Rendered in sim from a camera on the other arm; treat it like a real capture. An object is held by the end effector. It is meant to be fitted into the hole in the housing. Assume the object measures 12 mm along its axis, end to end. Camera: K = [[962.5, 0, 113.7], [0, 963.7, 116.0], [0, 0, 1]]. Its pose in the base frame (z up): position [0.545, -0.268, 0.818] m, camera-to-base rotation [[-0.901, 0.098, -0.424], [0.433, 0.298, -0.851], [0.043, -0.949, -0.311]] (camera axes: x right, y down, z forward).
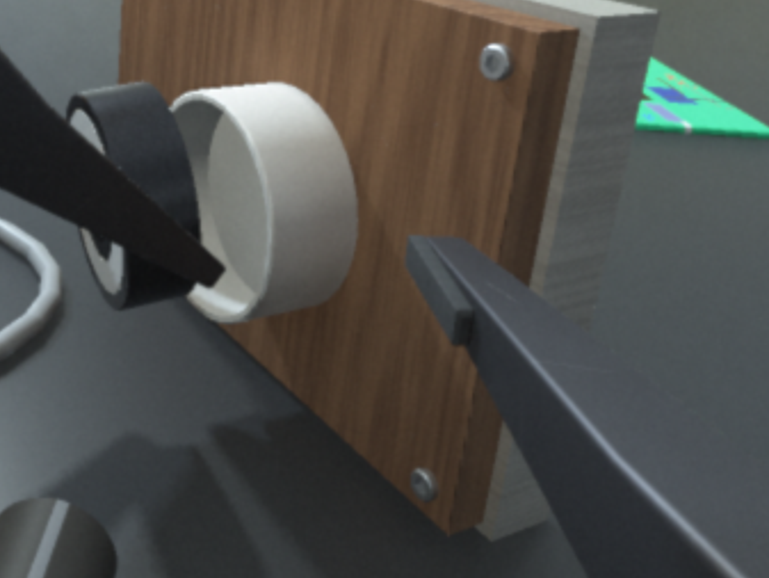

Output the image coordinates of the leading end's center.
[160, 188]
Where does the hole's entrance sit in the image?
[205, 207]
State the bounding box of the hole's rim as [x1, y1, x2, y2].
[154, 100, 267, 315]
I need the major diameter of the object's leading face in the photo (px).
218
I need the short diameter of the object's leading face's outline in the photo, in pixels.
62
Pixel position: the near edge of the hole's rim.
[264, 199]
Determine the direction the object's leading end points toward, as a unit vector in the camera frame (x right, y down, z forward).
[0.95, -0.17, 0.25]
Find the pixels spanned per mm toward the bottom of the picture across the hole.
5.6
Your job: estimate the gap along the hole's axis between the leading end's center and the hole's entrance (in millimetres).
7.7
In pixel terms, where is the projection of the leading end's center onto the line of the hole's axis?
[167, 213]
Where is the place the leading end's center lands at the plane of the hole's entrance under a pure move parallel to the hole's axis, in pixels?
[198, 182]
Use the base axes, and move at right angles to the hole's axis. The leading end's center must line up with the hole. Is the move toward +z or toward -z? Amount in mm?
3.6 mm -z
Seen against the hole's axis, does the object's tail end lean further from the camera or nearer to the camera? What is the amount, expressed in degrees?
11° further
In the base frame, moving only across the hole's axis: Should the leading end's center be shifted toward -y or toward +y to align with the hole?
+y
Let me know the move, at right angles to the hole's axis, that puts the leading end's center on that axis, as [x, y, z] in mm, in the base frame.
[0.0, 2.9, -3.6]
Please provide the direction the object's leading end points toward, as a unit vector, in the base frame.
[-0.98, 0.15, 0.13]
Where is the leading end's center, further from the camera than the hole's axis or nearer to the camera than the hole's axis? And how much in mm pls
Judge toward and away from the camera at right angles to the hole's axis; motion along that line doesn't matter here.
1.0 mm further
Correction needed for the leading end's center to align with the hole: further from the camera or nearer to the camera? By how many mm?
1.0 mm nearer
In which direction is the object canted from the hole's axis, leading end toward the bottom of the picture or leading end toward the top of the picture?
up
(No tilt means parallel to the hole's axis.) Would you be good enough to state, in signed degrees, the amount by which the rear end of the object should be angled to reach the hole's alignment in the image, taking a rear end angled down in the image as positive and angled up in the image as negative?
-3°
